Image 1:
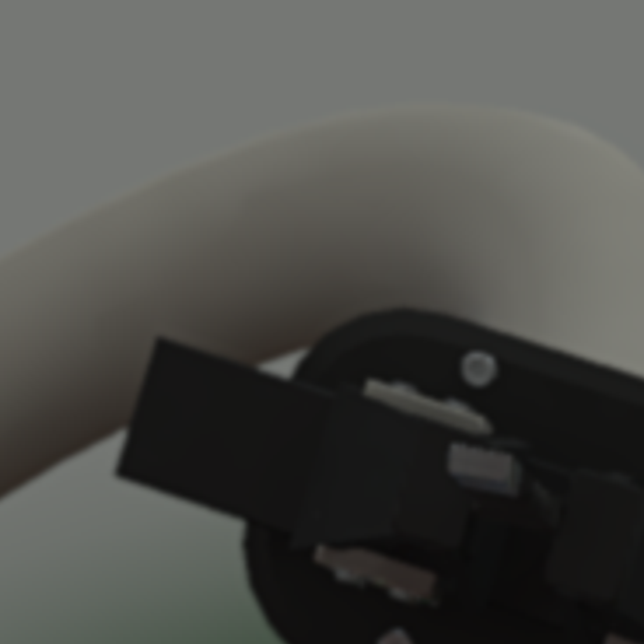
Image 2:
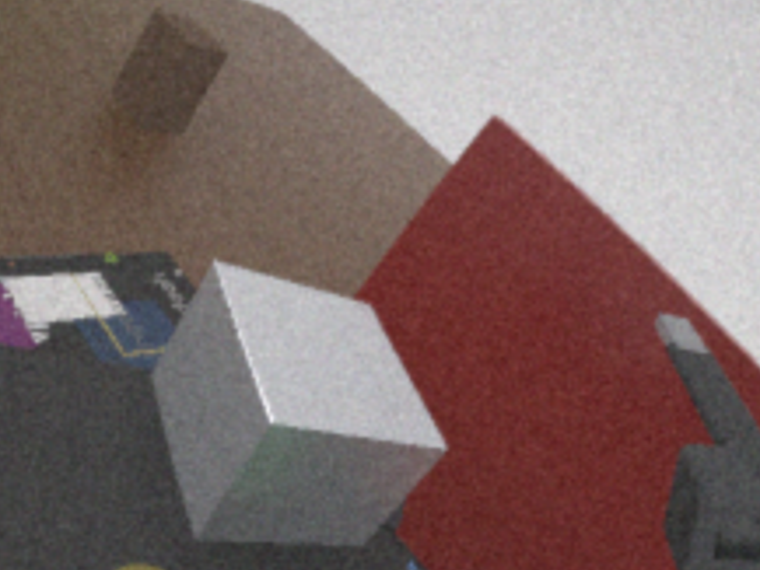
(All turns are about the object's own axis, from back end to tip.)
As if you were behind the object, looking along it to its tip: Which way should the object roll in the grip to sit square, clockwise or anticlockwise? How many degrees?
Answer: anticlockwise, 7.7°
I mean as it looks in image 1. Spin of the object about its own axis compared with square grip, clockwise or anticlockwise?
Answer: anticlockwise
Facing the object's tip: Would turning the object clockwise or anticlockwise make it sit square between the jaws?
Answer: clockwise
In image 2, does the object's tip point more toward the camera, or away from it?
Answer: away
